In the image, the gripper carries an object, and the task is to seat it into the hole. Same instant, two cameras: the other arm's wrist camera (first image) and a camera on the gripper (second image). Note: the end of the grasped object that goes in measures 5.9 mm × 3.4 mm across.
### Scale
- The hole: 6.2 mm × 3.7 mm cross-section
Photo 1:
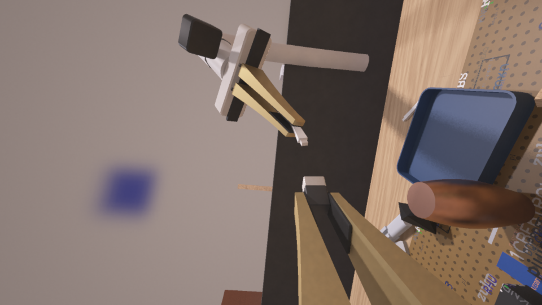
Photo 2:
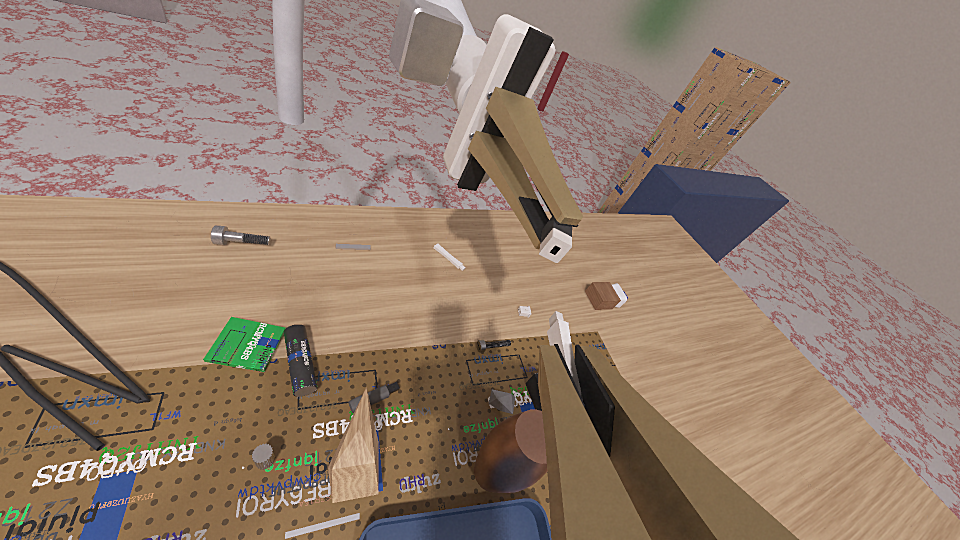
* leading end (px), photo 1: [304, 144]
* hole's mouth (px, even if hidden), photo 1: [312, 182]
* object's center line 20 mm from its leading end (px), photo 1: [299, 133]
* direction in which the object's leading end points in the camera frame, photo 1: [0.15, 0.58, -0.80]
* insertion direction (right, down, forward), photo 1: [-0.02, 0.67, -0.75]
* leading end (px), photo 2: [555, 316]
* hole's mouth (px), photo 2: [555, 250]
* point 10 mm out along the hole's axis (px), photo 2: [554, 261]
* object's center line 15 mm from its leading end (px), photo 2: [559, 340]
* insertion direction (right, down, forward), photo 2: [0.20, -0.66, 0.72]
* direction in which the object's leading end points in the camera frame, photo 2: [0.04, -0.59, 0.81]
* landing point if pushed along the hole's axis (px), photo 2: [559, 251]
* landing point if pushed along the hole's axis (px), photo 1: [311, 184]

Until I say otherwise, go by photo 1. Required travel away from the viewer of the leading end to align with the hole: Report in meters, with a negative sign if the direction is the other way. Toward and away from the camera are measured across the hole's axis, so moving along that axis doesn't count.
-0.002

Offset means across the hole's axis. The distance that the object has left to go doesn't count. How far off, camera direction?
2 mm too far from the camera.

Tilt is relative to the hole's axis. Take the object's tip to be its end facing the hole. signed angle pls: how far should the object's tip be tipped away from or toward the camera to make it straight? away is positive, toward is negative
+3.3°

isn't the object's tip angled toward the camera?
yes

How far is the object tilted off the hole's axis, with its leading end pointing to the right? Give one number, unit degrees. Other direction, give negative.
+10.6

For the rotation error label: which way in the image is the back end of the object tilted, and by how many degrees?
Left, 10.6°

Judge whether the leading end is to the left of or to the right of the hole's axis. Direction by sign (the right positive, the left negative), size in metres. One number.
-0.001

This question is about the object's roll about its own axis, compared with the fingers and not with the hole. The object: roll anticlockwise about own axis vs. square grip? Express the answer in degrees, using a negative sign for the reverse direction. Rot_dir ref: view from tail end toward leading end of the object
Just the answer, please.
-25.7
